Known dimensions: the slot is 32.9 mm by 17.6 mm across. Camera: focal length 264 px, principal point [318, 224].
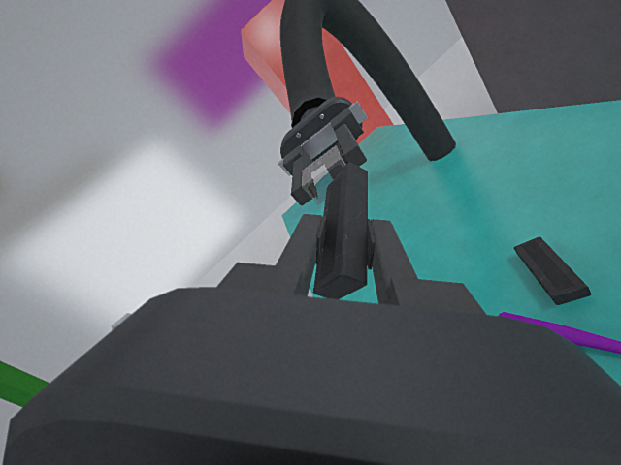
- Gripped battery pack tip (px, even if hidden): [346, 180]
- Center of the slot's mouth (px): [329, 183]
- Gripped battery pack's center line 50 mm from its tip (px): [342, 236]
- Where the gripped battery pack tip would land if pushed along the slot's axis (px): [343, 171]
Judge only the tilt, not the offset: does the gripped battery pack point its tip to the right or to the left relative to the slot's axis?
Right
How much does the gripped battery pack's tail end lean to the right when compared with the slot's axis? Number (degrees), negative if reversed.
-14
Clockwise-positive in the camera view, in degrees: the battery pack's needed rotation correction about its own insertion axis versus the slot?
24°
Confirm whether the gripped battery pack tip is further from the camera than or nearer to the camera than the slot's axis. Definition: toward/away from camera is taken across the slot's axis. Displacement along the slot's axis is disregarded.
Nearer
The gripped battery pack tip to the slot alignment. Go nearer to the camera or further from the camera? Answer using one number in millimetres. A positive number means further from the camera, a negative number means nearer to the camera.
6.4
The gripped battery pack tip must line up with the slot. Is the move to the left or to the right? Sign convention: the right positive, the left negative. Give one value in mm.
-13.5
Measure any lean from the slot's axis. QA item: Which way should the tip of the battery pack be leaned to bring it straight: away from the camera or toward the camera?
The tip should be leaned 17° away from the camera.
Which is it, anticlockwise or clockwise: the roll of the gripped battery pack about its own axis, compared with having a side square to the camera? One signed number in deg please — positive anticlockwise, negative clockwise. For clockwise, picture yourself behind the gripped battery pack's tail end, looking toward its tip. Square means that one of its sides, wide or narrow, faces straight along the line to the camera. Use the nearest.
-30
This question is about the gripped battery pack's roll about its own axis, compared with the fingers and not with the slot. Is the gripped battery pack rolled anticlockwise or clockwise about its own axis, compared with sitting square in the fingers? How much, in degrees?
Clockwise, 30°
